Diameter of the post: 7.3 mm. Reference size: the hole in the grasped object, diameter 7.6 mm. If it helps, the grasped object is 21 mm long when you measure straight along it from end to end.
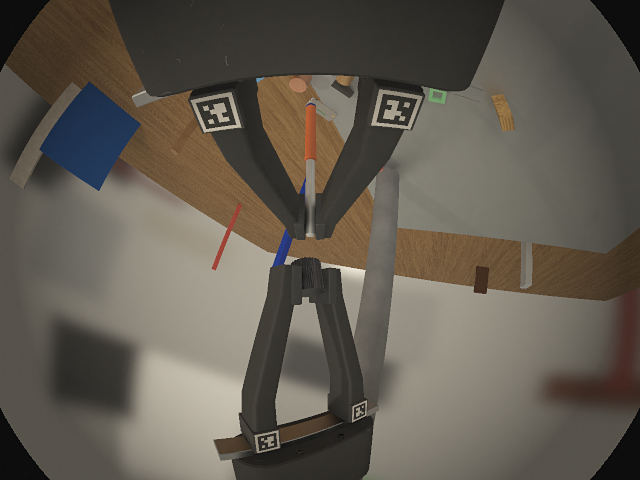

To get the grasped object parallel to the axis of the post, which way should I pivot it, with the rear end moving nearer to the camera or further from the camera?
further
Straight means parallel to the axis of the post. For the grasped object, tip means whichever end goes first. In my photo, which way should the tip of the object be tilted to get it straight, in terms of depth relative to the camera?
Toward the camera
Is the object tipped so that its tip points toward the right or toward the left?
Its tip points toward the left.
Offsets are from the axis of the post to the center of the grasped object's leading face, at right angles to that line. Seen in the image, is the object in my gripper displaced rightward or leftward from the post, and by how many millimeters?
Leftward, 3.4 mm
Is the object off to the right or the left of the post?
It's off to the left.
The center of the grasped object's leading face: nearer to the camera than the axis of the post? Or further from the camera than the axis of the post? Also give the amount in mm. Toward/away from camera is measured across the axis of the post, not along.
Hard to tell from this view: somewhere between 9.0 mm nearer and 3.0 mm further. A closer look or another angle would help.
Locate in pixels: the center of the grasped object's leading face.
x=305, y=263
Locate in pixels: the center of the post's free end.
x=310, y=236
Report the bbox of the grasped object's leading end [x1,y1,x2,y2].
[291, 257, 319, 269]
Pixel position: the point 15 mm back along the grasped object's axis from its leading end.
x=308, y=284
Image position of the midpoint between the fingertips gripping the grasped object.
x=305, y=268
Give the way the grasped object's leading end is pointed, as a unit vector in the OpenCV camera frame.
[-0.13, -0.86, 0.49]
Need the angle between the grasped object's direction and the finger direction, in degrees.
17.3
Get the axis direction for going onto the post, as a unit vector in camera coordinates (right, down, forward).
[-0.01, -0.97, 0.25]
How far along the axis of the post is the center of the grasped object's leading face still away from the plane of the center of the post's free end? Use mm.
20.0 mm
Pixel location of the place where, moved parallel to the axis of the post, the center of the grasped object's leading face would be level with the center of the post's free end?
x=305, y=235
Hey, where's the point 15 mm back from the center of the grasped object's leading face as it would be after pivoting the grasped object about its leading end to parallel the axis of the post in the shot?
x=305, y=285
